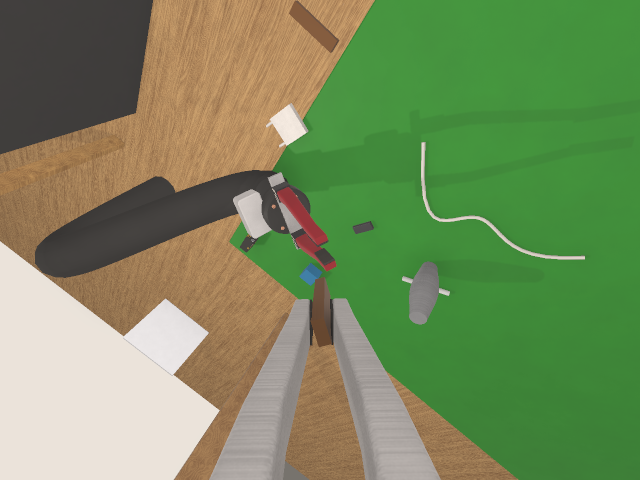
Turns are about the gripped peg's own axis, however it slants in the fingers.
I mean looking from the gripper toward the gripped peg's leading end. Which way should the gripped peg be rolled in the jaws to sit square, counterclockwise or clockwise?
clockwise
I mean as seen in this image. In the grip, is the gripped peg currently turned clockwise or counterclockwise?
counterclockwise
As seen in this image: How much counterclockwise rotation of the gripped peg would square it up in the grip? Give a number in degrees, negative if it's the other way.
-15.4
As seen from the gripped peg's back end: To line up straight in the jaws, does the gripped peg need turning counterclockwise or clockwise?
clockwise
